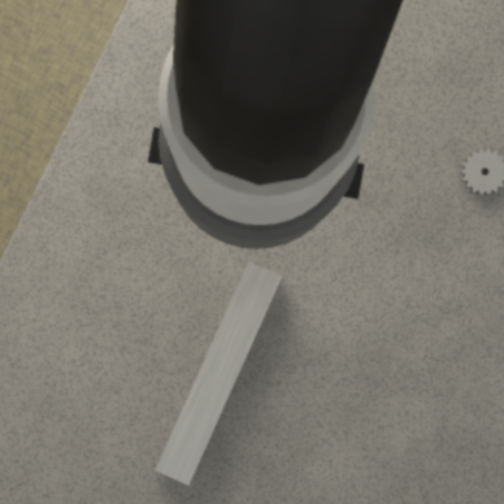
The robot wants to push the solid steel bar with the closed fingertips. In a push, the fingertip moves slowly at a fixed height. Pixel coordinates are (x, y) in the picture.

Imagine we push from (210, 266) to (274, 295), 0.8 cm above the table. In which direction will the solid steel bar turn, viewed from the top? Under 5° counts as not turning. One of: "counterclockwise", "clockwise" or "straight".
clockwise
